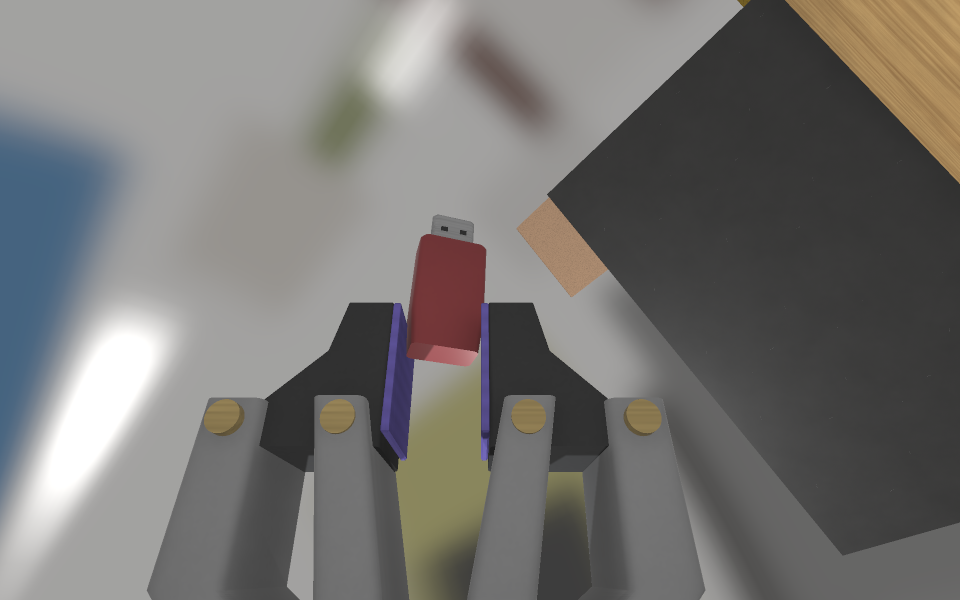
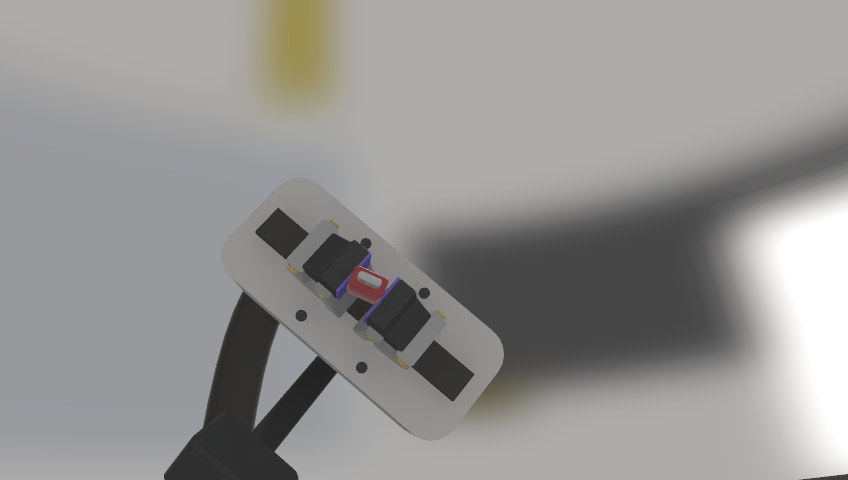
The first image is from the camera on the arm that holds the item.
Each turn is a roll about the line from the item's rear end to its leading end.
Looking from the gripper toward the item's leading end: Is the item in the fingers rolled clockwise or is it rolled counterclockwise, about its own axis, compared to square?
Clockwise
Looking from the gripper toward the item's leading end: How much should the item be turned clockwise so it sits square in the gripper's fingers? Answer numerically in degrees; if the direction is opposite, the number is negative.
-16
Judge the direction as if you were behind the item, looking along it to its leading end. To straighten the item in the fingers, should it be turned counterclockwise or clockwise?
Counterclockwise
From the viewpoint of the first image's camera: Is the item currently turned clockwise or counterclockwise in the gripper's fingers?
Clockwise
